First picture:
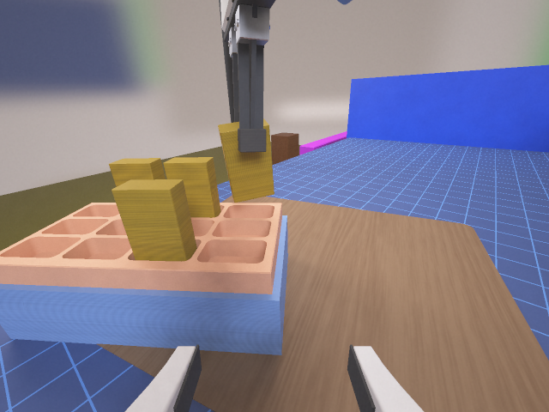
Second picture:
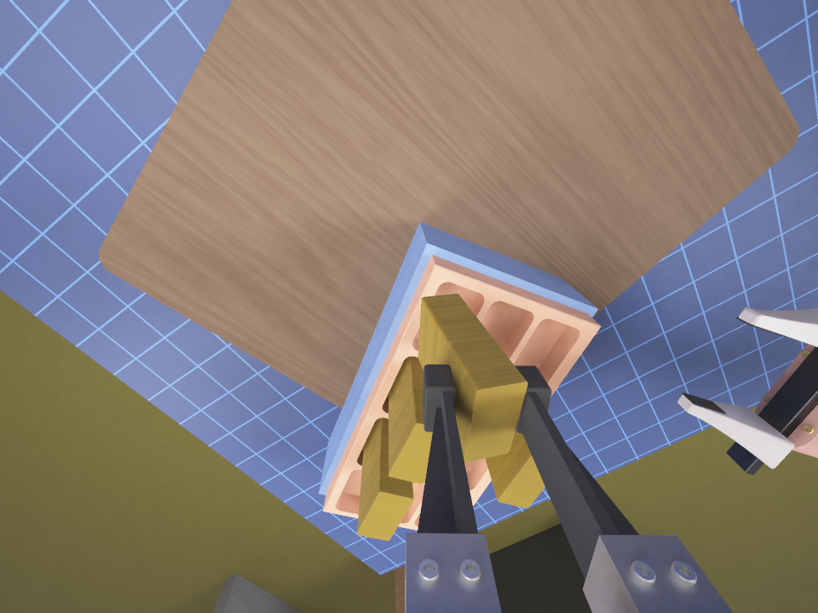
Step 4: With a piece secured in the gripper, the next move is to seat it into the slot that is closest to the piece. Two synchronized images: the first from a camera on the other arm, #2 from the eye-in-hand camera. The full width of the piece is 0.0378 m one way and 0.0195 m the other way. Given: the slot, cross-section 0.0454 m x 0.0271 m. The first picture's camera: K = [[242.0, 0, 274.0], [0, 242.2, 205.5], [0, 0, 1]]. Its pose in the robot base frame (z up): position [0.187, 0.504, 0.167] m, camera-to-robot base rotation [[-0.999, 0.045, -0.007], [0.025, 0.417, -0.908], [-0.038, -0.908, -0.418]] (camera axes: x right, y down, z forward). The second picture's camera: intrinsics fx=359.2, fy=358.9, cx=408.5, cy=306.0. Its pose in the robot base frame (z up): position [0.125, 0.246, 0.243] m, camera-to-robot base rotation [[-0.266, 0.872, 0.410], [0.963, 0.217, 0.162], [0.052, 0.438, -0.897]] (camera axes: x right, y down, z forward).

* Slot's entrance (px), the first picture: [249, 211]
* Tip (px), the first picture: [252, 193]
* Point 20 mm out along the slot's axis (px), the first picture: [247, 191]
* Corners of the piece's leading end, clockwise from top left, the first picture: [231, 191], [269, 183], [274, 194], [234, 203]
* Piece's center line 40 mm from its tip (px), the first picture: [247, 153]
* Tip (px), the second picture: [437, 327]
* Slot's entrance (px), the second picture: [447, 322]
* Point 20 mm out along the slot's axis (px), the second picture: [453, 341]
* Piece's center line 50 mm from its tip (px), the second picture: [478, 396]
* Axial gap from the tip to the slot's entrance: 14.6 mm
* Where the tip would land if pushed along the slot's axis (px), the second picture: [434, 314]
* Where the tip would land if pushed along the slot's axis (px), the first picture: [253, 207]

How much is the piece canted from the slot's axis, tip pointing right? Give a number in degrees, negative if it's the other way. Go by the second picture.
-10

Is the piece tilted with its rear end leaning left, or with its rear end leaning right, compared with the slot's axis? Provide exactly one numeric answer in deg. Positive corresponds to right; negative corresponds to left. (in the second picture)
10

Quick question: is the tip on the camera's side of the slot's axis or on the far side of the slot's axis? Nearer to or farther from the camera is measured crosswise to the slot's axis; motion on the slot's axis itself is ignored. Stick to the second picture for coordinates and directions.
Camera's side

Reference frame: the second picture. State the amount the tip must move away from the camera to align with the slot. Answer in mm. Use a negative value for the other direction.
7.5

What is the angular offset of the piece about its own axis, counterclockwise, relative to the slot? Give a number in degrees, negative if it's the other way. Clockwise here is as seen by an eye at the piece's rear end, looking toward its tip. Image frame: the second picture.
21

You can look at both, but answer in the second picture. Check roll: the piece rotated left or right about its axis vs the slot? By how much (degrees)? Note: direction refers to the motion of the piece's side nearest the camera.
Left, 21°

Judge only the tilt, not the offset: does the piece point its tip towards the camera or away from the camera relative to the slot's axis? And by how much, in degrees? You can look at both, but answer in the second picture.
Towards, 8°

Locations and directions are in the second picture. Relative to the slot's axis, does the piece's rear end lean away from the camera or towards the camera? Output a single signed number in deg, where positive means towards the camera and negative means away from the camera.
-8

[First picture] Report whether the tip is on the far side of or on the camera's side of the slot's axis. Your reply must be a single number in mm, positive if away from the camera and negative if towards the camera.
8.3

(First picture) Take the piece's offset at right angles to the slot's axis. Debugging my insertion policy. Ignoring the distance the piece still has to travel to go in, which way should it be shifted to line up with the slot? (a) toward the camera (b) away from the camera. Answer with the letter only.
a

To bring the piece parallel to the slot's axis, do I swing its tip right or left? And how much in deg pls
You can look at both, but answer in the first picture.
Left, 3°

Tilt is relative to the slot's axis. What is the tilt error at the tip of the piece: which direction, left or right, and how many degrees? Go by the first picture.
Right, 3°
